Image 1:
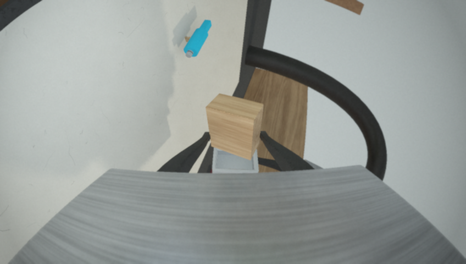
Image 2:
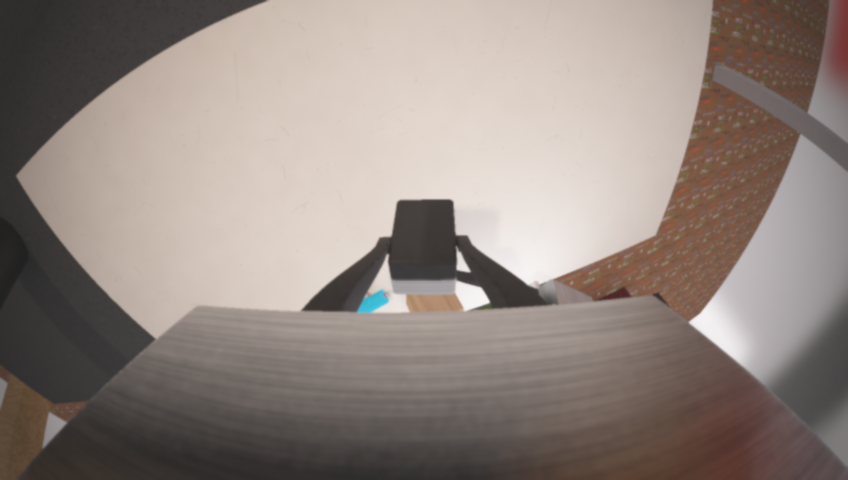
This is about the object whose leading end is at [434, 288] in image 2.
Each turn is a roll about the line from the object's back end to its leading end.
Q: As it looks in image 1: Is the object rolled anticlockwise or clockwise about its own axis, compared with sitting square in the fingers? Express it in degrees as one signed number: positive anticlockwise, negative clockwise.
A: -25.6
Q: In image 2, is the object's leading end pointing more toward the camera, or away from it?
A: toward
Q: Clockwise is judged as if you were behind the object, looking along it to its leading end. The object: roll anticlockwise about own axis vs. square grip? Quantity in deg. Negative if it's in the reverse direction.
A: -25.6
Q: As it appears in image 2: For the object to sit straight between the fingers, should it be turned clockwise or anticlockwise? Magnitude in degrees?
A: clockwise, 25.6 degrees
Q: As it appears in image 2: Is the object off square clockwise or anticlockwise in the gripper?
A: anticlockwise
